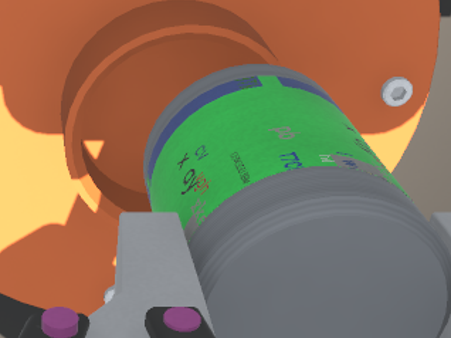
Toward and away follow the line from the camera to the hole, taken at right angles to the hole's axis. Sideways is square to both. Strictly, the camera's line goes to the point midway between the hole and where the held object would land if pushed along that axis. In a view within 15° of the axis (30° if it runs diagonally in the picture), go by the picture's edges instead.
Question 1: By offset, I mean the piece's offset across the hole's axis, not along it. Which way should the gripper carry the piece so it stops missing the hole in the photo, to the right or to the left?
It should carry it to the left.
